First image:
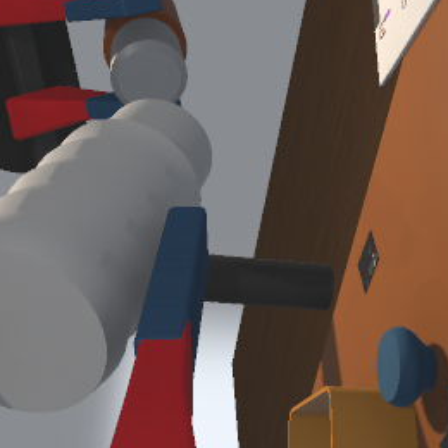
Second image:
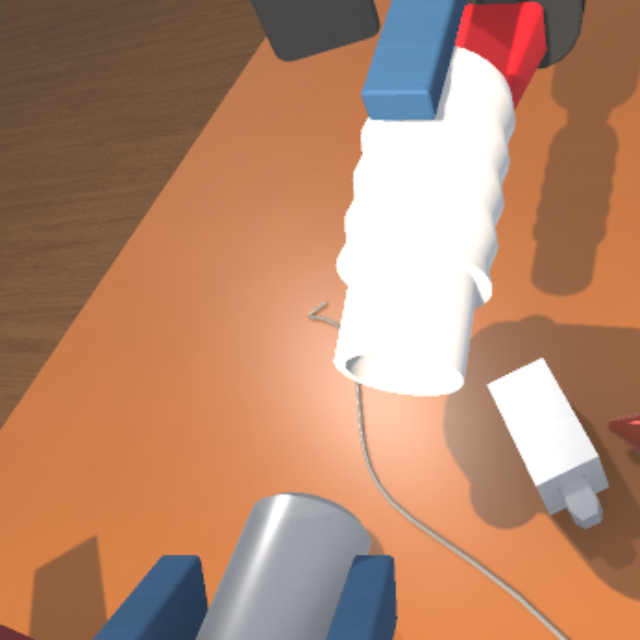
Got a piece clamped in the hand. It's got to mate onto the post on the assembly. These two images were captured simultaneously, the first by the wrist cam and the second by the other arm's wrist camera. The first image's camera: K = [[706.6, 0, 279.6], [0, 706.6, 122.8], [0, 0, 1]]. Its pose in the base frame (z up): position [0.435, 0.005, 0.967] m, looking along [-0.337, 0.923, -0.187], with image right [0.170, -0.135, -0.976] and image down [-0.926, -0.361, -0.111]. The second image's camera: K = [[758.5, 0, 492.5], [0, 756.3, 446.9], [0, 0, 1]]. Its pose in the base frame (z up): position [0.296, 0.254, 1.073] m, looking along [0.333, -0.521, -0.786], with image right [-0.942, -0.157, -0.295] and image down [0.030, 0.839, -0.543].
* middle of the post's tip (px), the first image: [149, 79]
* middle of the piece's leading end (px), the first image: [158, 151]
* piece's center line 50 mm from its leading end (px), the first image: [64, 267]
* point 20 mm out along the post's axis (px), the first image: [152, 103]
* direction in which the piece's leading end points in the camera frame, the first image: [0.17, -0.37, 0.91]
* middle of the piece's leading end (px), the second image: [399, 374]
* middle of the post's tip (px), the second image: [315, 519]
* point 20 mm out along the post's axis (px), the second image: [347, 432]
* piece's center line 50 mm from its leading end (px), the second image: [433, 164]
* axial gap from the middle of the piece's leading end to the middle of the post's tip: 3.60 cm
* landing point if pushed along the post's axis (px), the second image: [348, 523]
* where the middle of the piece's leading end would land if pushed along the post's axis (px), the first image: [151, 100]
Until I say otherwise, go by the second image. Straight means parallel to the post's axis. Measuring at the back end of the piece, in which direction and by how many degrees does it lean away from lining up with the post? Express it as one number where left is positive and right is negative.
+9°
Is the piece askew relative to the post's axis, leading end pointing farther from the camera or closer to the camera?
farther
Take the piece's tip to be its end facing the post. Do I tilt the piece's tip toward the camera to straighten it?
Yes.
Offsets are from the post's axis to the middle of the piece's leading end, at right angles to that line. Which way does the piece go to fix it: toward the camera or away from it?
Away from the camera, 2.7 mm.
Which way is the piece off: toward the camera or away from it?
Toward the camera, 2.7 mm.
